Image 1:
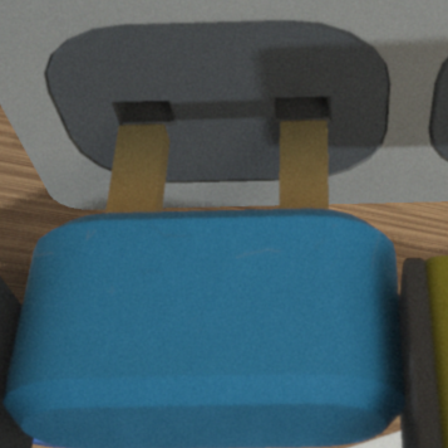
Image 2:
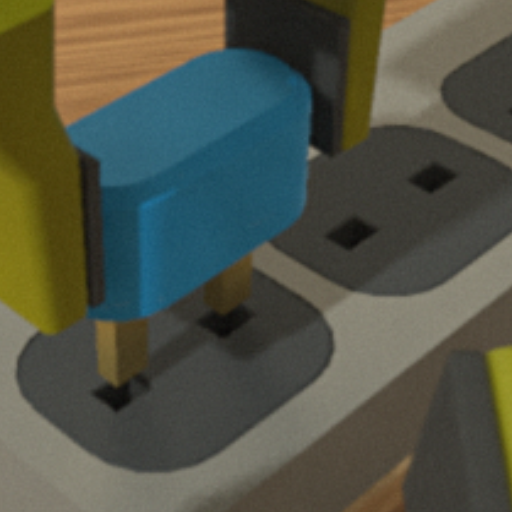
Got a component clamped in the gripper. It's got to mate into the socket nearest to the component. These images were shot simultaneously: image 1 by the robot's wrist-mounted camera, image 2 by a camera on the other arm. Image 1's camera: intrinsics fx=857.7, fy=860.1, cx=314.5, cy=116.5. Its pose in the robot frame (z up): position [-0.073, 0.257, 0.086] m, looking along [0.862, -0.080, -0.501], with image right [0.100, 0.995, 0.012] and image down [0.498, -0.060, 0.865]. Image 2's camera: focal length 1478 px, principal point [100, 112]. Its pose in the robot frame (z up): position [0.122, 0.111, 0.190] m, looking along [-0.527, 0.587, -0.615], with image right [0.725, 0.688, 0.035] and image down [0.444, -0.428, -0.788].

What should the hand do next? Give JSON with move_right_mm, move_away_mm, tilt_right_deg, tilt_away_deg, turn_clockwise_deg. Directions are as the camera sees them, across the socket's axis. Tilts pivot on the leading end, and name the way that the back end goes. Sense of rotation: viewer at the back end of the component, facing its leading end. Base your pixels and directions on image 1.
{"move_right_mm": -0.3, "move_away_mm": 0.3, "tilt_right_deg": 0, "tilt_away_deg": 0, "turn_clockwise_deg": 0}
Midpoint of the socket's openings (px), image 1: [223, 111]
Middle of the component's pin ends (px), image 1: [224, 128]
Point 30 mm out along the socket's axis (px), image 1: [209, 314]
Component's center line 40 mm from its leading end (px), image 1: [205, 425]
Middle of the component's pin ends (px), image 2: [176, 336]
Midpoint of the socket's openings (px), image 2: [176, 352]
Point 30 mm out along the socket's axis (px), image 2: [175, 193]
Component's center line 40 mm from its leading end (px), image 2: [175, 115]
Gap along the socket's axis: 3.0 mm
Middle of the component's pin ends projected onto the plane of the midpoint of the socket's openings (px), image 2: [177, 350]
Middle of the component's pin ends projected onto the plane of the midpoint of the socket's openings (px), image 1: [225, 110]
